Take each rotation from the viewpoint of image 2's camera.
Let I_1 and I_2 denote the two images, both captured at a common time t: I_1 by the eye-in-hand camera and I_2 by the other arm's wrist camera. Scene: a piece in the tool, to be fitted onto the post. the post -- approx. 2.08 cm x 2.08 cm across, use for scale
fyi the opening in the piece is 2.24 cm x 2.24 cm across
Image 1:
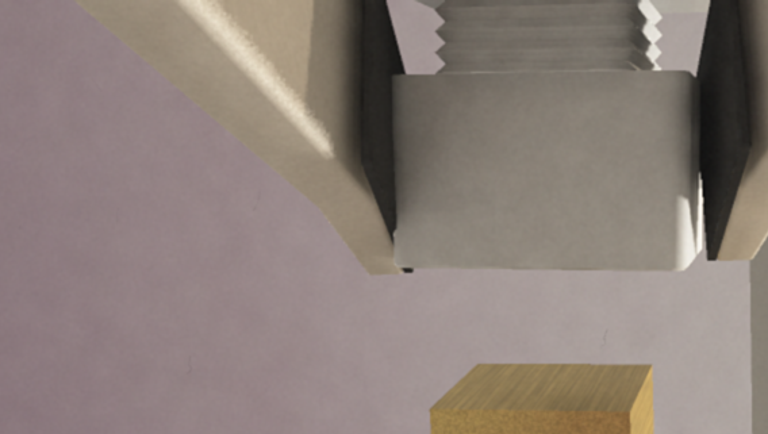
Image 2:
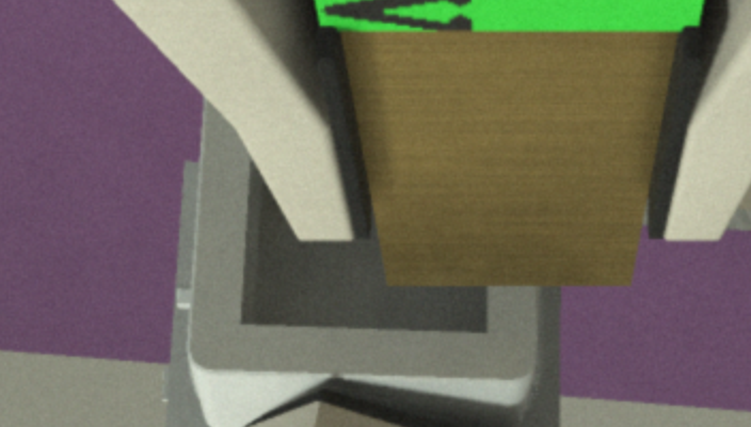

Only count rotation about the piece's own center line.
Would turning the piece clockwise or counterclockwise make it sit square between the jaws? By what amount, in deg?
Clockwise, 10°
